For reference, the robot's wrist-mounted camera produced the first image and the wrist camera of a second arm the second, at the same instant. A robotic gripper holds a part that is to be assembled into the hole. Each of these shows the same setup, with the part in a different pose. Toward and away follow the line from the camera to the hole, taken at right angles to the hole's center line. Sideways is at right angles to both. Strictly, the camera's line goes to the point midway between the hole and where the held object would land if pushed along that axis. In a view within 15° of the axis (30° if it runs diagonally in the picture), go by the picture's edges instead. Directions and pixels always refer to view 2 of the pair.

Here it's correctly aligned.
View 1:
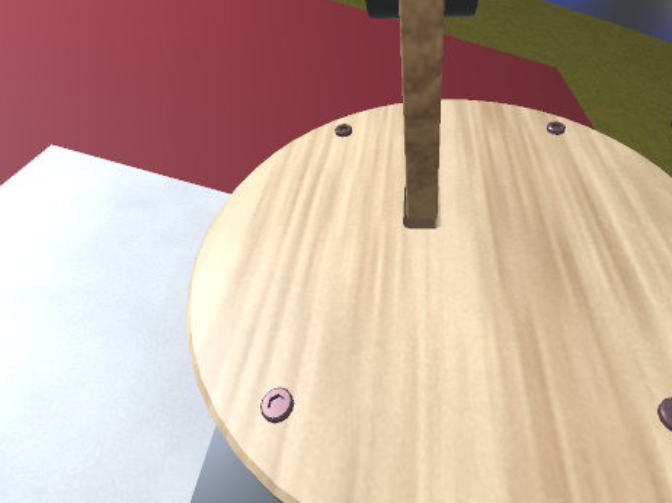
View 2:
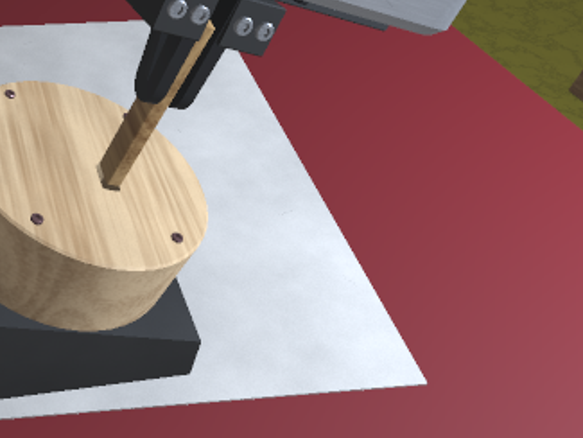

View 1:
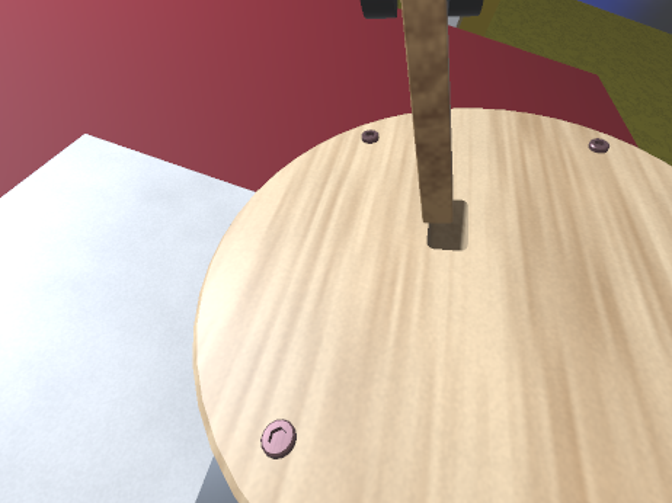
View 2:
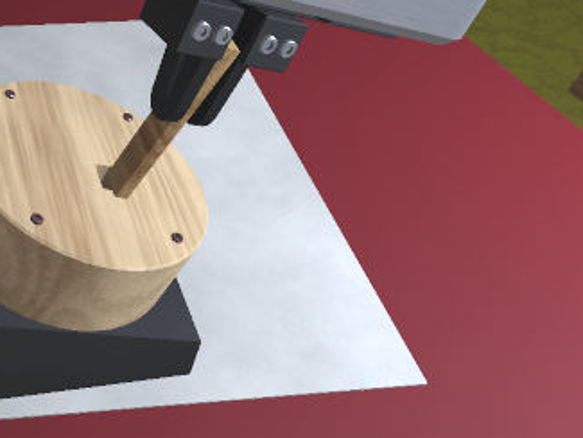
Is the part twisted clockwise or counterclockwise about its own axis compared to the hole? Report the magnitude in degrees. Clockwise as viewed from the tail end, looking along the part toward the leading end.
2° counterclockwise
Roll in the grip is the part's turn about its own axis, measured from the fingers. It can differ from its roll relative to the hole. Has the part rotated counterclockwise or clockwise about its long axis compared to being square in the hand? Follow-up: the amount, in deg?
3° clockwise
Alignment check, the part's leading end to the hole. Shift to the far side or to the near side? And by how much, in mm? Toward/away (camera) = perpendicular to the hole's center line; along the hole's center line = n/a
3 mm to the far side
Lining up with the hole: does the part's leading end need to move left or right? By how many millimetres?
5 mm left

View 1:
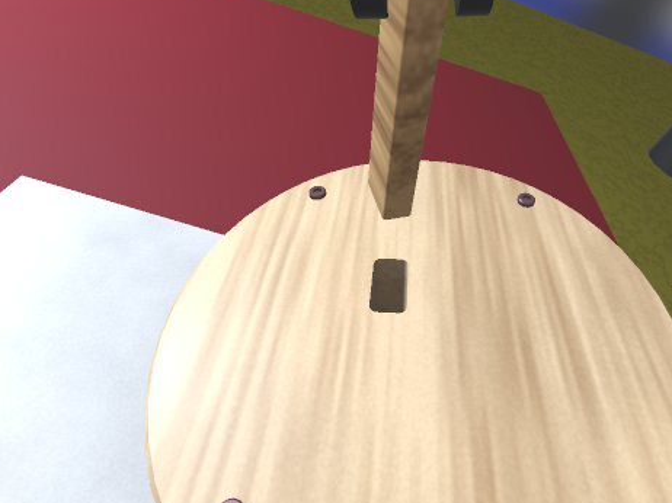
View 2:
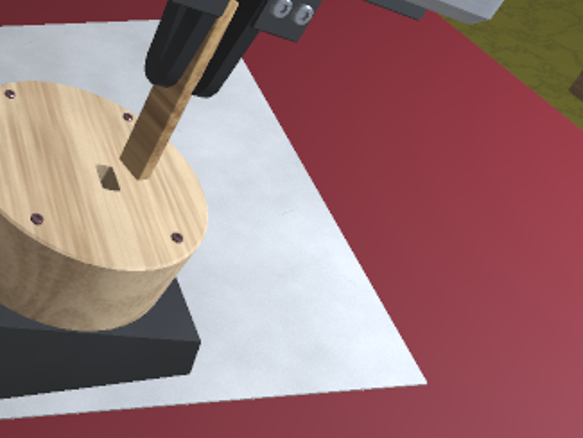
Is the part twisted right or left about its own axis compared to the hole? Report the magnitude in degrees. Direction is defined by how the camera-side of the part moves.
20° right
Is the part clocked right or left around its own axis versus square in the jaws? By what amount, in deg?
20° right
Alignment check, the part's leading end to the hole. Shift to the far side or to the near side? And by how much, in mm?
9 mm to the far side
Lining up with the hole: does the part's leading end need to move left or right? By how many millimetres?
7 mm left

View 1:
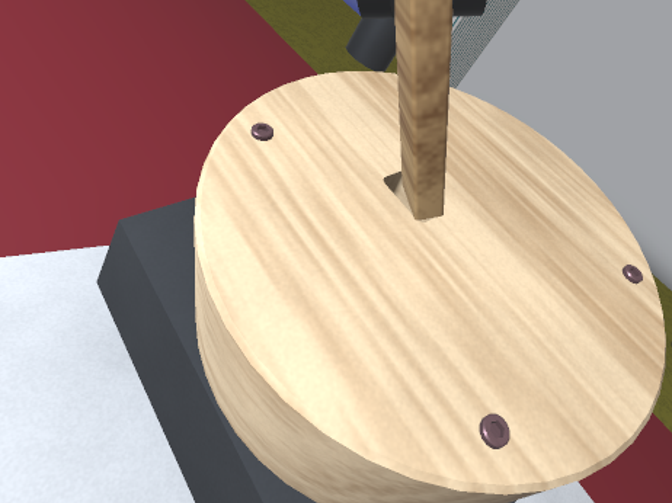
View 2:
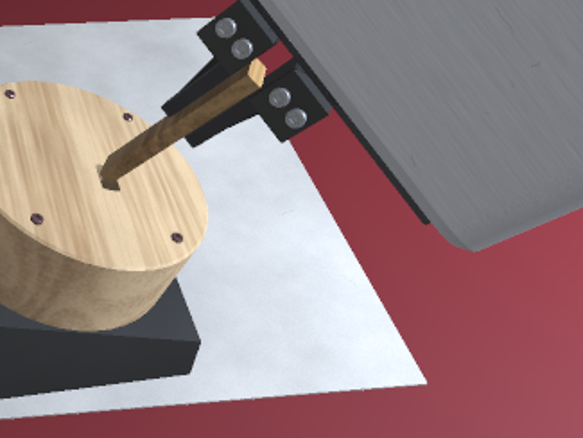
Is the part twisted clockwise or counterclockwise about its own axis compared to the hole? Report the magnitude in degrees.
29° clockwise
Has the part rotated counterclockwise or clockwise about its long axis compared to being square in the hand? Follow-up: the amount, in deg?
15° counterclockwise
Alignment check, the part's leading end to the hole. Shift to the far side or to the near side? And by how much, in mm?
2 mm to the near side
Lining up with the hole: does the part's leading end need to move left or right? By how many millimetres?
1 mm right
